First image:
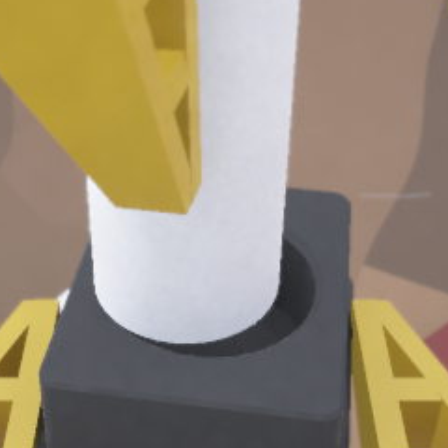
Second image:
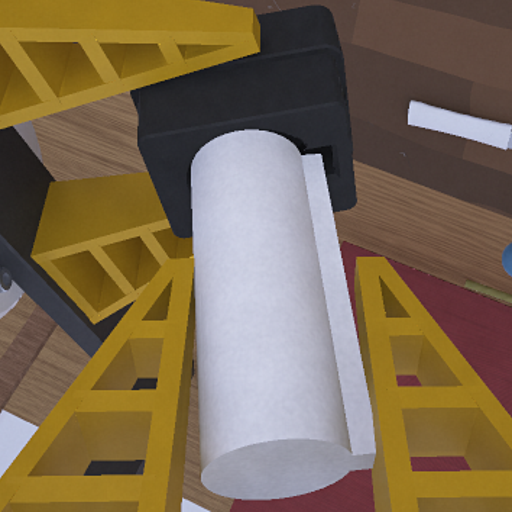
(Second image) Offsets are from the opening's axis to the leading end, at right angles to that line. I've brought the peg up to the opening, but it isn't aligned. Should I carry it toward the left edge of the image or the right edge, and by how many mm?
The right edge, 1.1 mm

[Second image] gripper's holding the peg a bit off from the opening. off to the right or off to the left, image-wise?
to the left

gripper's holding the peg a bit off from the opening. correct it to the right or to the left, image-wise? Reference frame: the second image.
to the right

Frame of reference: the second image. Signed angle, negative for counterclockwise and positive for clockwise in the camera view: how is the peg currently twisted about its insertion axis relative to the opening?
8°

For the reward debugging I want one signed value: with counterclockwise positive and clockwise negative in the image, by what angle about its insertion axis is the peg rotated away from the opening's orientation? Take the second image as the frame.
-8°

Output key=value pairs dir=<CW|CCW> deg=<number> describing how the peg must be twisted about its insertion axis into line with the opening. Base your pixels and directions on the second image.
dir=CCW deg=8

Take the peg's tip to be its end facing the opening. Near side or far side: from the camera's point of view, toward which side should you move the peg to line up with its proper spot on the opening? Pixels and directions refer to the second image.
Far side
